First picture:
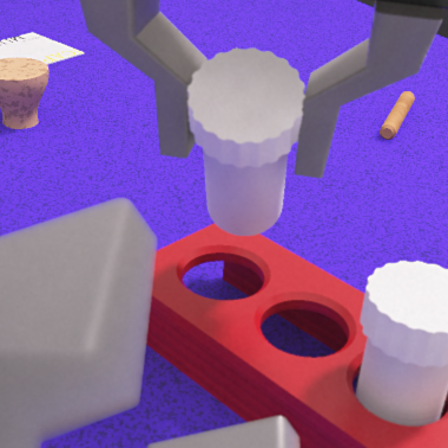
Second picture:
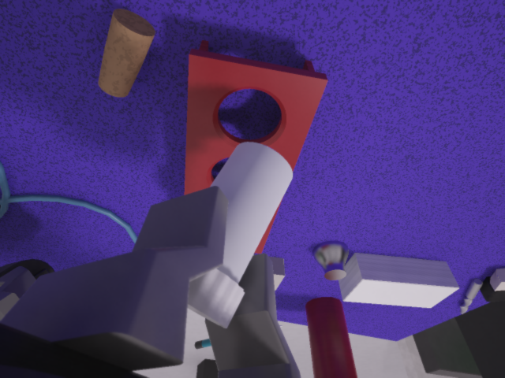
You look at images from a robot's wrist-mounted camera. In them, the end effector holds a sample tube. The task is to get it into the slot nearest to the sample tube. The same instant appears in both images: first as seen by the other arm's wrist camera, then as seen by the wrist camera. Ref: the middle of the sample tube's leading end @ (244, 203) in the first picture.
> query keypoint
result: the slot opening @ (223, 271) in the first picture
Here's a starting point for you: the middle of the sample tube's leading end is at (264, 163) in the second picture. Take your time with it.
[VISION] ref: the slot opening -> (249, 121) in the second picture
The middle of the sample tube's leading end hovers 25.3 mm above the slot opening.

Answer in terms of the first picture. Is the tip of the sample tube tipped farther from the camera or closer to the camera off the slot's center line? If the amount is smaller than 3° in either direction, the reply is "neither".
Farther
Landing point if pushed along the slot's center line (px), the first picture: (239, 266)
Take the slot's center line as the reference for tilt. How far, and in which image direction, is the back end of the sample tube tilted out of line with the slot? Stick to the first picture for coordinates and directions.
2.3° to the left
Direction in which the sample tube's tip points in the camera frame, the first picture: [0.00, 0.46, 0.89]
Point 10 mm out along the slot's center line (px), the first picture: (225, 247)
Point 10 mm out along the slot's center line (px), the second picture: (249, 134)
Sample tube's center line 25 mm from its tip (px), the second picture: (233, 214)
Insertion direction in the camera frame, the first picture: [-0.07, 0.84, 0.54]
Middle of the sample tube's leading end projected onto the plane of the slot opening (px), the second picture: (262, 126)
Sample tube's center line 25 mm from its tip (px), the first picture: (245, 162)
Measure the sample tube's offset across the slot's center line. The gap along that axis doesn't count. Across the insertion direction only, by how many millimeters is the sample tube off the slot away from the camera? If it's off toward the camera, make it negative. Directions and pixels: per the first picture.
+3.6 mm
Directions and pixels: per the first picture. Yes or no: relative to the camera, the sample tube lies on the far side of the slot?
Yes
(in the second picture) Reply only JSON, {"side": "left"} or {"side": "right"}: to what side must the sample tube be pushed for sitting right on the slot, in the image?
{"side": "left"}
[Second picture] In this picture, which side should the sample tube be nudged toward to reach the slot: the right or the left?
It should be nudged toward the left.
